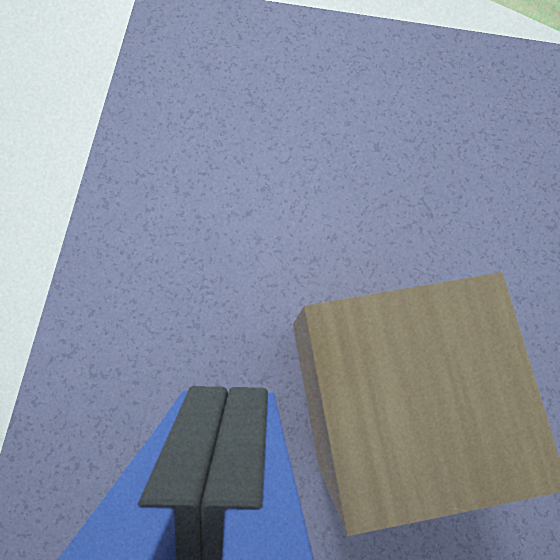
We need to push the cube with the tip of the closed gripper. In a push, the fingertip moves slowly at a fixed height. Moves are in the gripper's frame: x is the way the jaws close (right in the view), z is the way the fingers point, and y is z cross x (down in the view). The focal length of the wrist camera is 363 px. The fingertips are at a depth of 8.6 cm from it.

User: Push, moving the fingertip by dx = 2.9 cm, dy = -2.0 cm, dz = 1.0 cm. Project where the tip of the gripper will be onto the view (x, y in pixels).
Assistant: (348, 333)

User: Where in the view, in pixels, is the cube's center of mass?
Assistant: (395, 385)

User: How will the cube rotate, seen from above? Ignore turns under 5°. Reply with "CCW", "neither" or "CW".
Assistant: CW

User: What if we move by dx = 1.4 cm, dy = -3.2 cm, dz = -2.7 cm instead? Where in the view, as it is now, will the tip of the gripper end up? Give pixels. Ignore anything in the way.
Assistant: (302, 350)

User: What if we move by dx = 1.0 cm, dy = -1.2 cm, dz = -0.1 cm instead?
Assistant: (270, 381)
